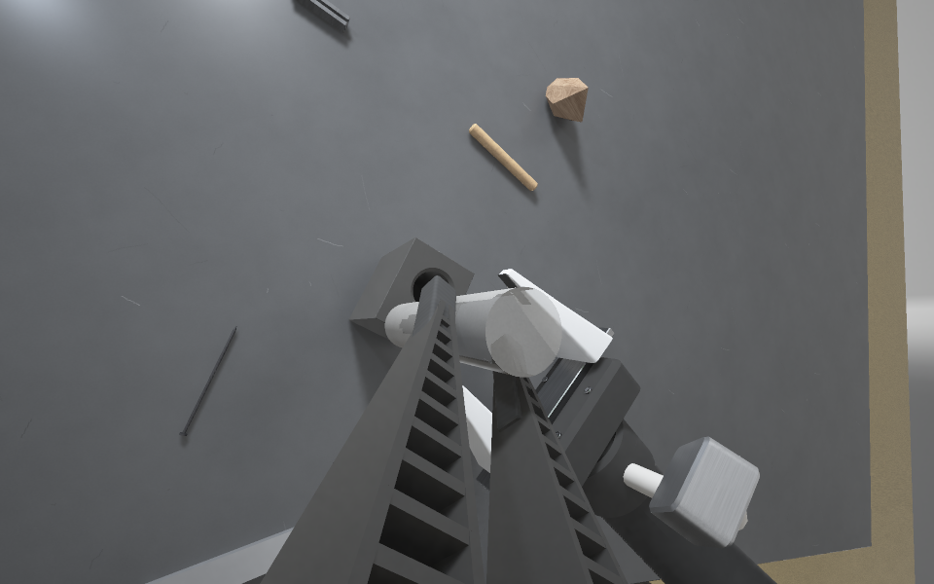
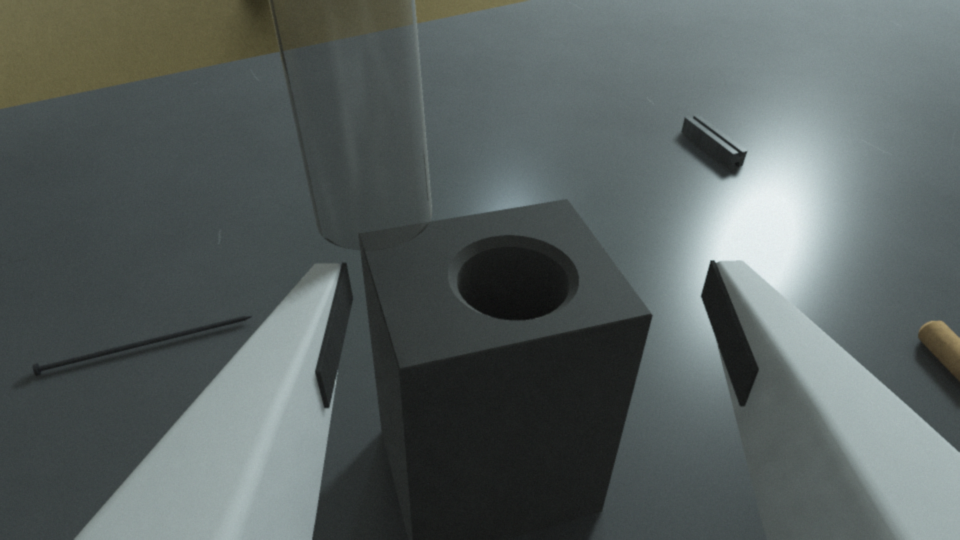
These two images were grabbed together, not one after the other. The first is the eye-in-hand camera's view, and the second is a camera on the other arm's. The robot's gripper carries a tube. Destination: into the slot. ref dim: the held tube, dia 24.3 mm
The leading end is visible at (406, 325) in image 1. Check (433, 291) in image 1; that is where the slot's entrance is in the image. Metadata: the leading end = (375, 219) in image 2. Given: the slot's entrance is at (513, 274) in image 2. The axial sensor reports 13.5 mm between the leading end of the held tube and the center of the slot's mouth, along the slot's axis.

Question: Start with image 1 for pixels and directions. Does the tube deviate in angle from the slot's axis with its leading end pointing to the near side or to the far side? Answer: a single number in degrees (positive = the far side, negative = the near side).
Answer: 3.2

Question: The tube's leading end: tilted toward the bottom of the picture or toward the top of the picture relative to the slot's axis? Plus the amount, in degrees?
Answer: Up, 0.4°

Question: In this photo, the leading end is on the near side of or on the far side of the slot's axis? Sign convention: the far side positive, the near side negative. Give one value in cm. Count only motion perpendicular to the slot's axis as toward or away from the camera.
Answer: -2.41

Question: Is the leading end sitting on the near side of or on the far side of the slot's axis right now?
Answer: Near side
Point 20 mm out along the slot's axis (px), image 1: (447, 288)
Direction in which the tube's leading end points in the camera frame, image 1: [-0.41, 0.07, 0.91]
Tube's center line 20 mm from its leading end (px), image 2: (362, 134)
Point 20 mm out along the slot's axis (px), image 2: (518, 200)
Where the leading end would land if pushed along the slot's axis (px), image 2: (380, 268)
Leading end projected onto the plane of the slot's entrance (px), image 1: (398, 325)

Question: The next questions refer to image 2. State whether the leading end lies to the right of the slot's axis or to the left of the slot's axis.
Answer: Left

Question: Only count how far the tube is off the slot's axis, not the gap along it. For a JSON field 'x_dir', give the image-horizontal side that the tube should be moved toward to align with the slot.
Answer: right
